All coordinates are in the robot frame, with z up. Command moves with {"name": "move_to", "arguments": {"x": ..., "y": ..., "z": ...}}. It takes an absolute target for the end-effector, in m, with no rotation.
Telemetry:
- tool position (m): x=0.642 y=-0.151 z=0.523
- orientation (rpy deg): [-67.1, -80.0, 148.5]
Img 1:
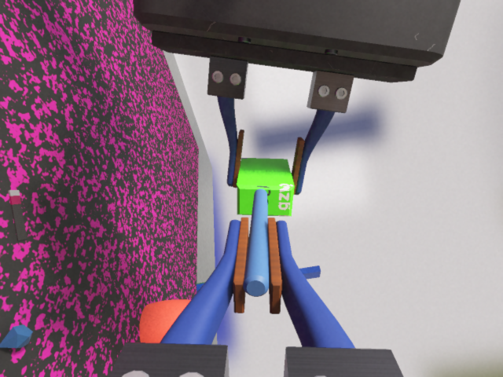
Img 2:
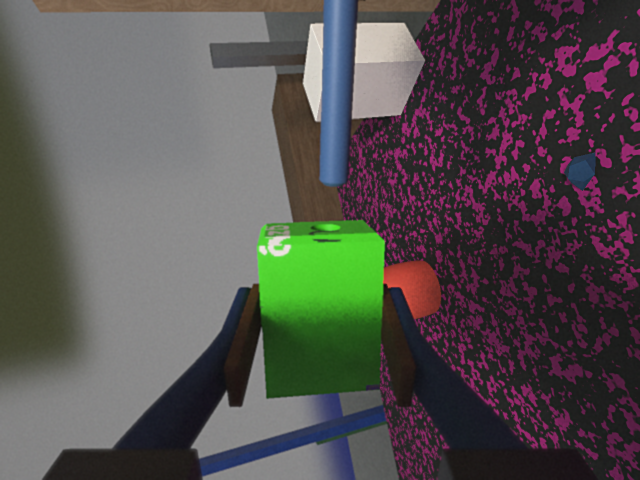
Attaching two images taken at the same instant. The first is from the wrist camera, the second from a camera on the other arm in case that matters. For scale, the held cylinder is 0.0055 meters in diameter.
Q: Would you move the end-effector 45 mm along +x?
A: {"name": "move_to", "arguments": {"x": 0.687, "y": -0.151, "z": 0.523}}
